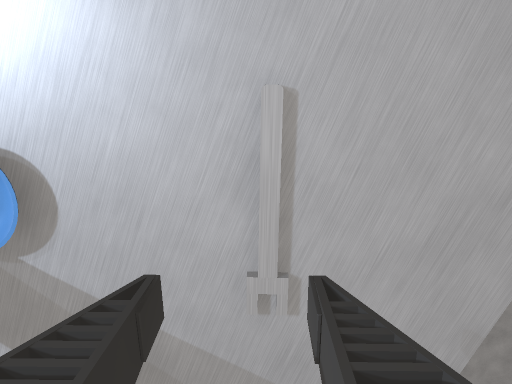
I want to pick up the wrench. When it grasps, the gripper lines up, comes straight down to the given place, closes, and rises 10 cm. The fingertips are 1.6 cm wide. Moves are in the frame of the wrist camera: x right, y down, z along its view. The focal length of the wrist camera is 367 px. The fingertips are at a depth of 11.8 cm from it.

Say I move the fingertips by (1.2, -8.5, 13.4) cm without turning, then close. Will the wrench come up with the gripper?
Yes

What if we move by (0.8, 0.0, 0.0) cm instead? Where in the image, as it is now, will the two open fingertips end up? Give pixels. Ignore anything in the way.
(188, 296) and (333, 297)

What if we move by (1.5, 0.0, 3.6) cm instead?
(219, 272) and (331, 272)

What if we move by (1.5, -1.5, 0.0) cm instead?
(207, 251) and (352, 251)

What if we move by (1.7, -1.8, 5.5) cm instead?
(228, 226) and (328, 226)
